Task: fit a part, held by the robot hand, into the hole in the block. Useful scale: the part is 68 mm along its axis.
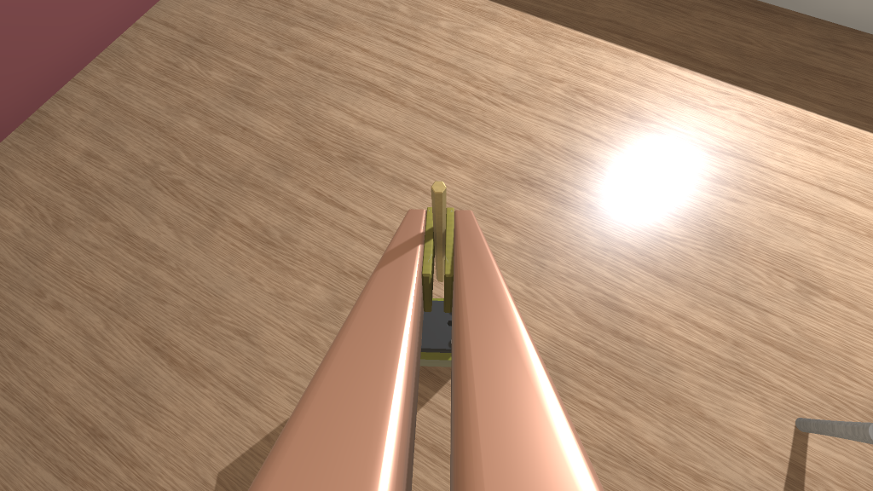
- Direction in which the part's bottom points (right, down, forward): [0.03, 0.36, 0.93]
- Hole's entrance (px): (450, 323)

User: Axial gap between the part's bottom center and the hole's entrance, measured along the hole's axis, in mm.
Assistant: Can't tell exactly from nearly end-on: roughly 83 to 107 mm. A look from the side would settle it.
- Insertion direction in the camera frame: [0.04, 0.34, 0.94]

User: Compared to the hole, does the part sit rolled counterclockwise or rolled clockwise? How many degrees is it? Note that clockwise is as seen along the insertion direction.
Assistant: Unclear from this view: probably between 7 deg clockwise and 35 deg counterclockwise. I'd look again from closer, or from another side.
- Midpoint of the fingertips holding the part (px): (440, 227)
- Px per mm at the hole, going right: 1.6

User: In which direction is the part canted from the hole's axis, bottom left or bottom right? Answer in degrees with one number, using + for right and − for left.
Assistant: -1
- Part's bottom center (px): (440, 278)
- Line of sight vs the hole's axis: 8 deg
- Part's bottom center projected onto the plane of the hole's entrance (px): (443, 315)

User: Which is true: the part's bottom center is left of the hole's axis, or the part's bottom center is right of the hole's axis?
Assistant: Left

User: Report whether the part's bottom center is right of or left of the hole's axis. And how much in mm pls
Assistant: 4.0 mm left
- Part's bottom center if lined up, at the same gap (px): (451, 290)

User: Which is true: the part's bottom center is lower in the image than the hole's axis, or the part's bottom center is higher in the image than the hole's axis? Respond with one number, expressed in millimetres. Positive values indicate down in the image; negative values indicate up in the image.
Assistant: -4.7

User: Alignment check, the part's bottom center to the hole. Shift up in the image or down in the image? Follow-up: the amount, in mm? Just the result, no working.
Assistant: 4.7 mm down
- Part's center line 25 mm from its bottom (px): (440, 256)
